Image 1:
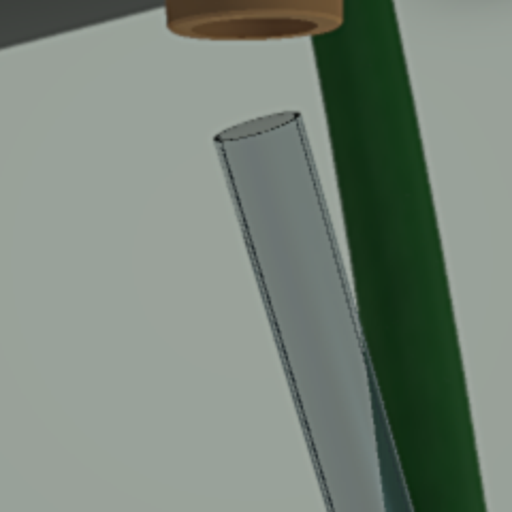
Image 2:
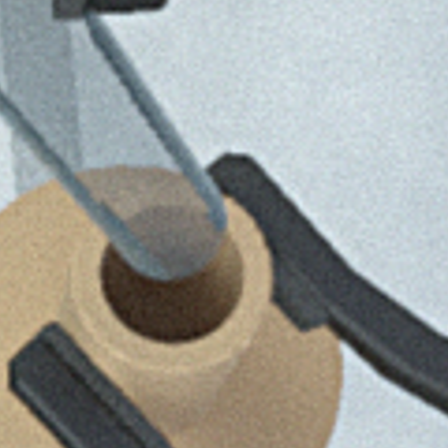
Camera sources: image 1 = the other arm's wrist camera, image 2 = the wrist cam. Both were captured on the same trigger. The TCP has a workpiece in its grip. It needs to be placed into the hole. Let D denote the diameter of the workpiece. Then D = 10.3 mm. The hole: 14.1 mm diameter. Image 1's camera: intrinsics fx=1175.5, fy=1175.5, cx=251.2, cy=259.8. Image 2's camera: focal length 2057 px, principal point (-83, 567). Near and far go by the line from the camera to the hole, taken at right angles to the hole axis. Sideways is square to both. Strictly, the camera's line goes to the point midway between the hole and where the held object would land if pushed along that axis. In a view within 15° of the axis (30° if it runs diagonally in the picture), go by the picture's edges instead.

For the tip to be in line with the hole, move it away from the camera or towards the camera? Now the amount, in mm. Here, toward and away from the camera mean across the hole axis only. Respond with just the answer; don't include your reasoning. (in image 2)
Towards, 1 mm

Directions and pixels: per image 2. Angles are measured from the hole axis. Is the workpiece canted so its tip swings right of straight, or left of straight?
Right

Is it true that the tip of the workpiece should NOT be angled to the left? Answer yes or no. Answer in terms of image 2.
no

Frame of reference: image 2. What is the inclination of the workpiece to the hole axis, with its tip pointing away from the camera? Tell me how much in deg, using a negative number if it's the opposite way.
9

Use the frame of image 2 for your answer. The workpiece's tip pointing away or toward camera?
away
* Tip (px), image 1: (256, 126)
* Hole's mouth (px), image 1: (254, 28)
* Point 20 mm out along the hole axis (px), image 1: (260, 208)
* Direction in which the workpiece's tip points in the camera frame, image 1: [-0.28, -0.92, -0.27]
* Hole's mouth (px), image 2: (172, 274)
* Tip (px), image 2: (171, 224)
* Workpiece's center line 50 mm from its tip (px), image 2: (9, 15)
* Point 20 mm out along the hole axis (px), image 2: (201, 205)
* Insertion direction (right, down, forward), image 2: [0.00, 0.16, 0.99]
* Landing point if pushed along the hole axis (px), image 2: (157, 260)
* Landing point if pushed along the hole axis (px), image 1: (253, 31)

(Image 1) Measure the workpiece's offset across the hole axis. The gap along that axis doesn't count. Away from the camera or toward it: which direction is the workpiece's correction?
Toward the camera.

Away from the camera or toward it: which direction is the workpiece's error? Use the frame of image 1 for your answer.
Away from the camera.
